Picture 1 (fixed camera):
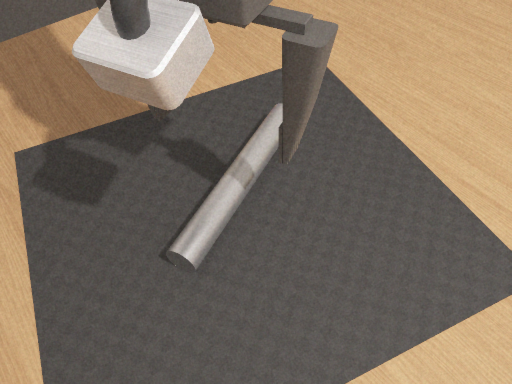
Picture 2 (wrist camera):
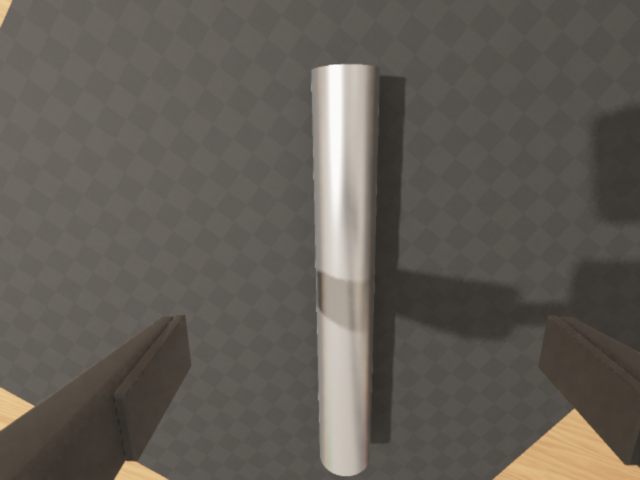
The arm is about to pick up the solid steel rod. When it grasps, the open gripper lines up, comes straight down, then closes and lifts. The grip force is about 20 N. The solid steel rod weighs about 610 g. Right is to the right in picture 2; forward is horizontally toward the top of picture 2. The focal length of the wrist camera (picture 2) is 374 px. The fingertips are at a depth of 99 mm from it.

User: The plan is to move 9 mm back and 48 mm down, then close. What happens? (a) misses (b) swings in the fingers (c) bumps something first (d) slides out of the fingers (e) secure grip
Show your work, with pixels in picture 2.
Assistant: Open fingertips: [232, 294] and [469, 295]
Their height above the table: 21 mm
Way in: clear.
The fingers overlap it by 3 mm from their tips.
They meet a corner or a slope.
That's too steep for friction to hold.
Answer: d

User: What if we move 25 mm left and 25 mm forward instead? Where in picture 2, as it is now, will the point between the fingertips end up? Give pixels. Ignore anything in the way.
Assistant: [267, 250]

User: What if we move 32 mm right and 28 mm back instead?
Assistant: [474, 429]

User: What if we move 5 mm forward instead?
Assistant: [364, 324]

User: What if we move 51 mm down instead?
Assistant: [351, 271]

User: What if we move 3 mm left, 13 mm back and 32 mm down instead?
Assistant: [345, 324]

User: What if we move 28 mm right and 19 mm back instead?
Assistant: [464, 401]

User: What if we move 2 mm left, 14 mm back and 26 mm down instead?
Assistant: [348, 335]

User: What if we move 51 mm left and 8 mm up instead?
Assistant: [159, 356]
